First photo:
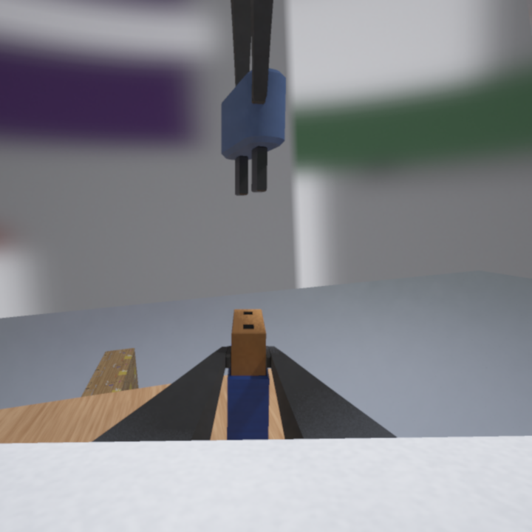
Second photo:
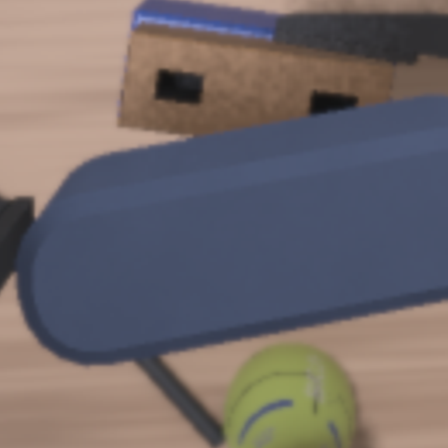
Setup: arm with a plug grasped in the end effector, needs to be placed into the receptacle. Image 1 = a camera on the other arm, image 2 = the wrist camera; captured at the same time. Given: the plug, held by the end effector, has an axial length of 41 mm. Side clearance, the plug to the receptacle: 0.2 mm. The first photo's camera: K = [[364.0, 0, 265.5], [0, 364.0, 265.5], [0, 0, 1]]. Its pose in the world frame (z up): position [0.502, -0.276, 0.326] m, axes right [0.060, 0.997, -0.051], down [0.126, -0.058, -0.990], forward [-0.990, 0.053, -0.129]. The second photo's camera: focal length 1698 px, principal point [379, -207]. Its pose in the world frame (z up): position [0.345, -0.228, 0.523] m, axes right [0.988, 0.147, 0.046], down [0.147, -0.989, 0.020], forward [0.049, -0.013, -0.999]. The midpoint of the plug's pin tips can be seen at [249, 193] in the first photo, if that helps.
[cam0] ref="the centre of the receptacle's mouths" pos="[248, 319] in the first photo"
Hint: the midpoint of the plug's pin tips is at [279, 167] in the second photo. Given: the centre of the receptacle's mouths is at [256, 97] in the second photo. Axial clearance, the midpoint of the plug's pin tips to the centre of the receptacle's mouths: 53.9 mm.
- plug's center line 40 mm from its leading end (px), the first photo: [250, 91]
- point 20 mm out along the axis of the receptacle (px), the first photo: [248, 274]
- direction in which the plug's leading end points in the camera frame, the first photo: [-0.02, 0.99, 0.12]
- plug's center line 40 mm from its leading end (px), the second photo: [276, 246]
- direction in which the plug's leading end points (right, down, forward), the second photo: [-0.05, 0.05, 1.00]
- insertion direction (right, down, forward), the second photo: [-0.05, 0.05, 1.00]
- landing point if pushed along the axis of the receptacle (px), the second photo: [281, 101]
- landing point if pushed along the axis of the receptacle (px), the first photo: [248, 321]

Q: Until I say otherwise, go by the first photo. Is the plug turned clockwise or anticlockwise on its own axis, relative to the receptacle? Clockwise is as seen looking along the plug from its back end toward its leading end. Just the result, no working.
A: anticlockwise

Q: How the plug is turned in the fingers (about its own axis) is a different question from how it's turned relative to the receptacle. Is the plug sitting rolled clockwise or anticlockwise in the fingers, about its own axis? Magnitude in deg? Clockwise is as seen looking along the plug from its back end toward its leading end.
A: anticlockwise, 11°

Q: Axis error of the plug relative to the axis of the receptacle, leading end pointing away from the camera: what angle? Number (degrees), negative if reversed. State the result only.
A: 0

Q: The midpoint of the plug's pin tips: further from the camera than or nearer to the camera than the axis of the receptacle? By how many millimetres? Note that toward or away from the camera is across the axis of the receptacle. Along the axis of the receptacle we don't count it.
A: nearer, 3.6 mm

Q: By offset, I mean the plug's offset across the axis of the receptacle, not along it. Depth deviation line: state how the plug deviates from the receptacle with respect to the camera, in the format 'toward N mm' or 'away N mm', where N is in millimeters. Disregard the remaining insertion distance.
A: toward 3.6 mm
